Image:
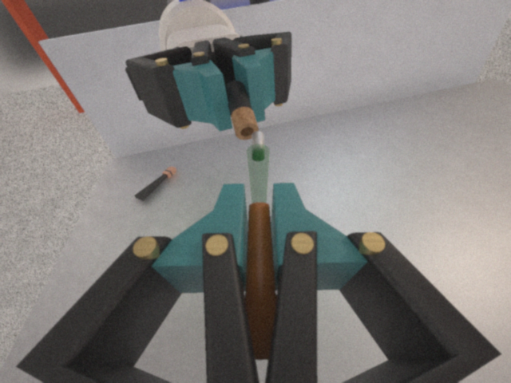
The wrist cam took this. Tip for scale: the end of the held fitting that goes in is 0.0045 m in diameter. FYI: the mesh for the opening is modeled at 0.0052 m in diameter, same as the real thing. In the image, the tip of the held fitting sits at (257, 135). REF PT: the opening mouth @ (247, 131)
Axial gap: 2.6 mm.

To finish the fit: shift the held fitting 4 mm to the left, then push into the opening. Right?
Not yet. Tilt the held fitting's back end 13 degrees to the right, pivoting on its tip. Then make that move, and slide it straight in.

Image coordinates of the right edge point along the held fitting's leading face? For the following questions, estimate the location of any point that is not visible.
(264, 134)

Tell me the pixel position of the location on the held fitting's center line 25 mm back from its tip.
(259, 196)

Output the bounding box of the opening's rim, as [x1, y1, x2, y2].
[240, 127, 253, 136]

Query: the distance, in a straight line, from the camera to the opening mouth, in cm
8.8 cm

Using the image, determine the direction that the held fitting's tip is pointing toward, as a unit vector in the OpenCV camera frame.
[-0.02, -0.90, 0.44]

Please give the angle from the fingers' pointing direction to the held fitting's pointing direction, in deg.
12 degrees

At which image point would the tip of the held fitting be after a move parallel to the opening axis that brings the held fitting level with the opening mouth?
(256, 129)

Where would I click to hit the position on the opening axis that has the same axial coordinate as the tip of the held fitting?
(248, 137)
